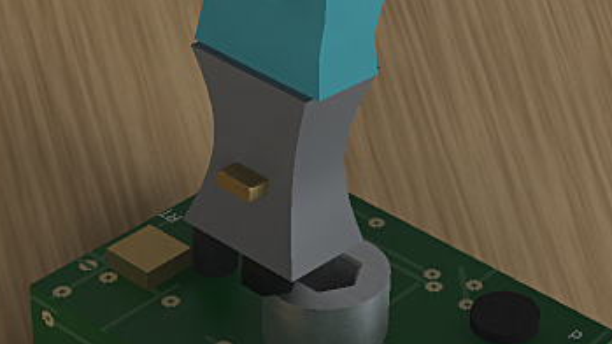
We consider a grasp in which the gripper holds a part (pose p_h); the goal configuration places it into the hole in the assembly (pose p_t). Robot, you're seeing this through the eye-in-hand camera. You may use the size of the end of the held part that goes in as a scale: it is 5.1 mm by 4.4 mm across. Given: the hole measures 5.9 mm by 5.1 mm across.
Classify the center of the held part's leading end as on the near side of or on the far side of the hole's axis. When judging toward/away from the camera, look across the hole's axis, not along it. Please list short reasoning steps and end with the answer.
Tip at [269, 281], hole at [326, 270]
Gap along the axis ≈ 0.3 mm
Pushed straight in, it lands at [269, 283]
Its miss has a component of 12.8 px to the near side
Scale that way ≈ 7.03 px/mm
Offset = 12.8 / 7.03 = 1.8 mm
Answer: Near side
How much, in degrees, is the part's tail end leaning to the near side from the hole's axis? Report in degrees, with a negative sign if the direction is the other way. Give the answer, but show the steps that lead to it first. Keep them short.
Tip at [269, 281]
20 mm back along its center line: [284, 77]
If it were straight, that would be at [272, 81]
The difference has a component of 4.4 px to the far side
At about 6.29 px/mm, that's 4.4 / 6.29 = 0.7 mm
Its tail end leans asin(0.7 / 20) = 2° that way, so its tip points to the near side
Answer: -2
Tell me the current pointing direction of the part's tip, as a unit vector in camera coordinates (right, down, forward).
[-0.15, 0.90, 0.41]
